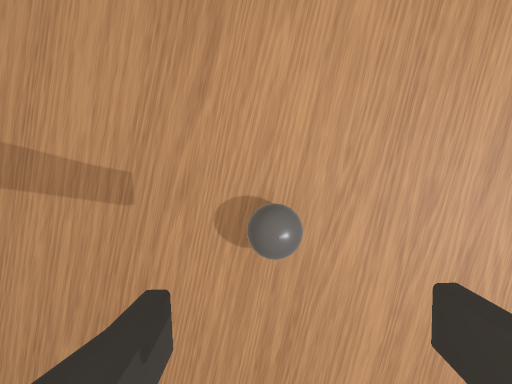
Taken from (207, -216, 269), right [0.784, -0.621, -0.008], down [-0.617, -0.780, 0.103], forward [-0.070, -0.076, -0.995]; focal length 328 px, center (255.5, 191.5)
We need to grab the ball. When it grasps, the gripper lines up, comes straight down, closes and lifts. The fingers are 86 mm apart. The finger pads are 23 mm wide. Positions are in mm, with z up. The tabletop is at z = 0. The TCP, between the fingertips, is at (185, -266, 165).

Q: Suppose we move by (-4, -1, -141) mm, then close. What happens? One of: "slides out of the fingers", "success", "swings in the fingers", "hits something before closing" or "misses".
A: success
